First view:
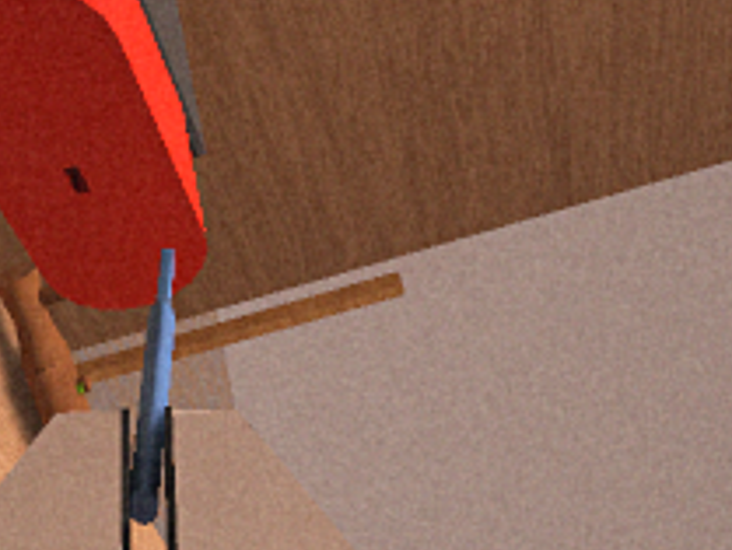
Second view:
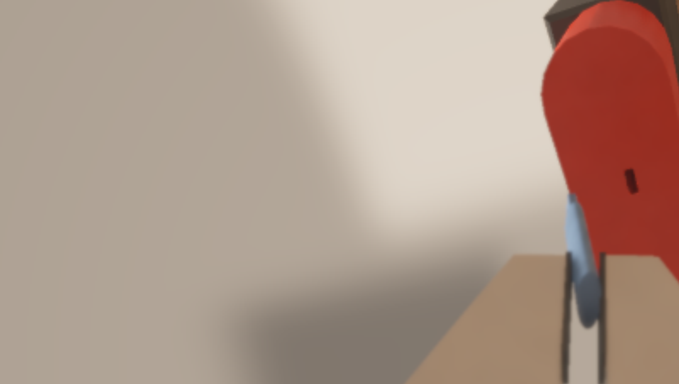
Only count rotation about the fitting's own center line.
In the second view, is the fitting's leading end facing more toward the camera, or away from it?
away

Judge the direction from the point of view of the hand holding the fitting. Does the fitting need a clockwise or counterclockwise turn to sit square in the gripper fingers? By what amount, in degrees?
1 deg counterclockwise
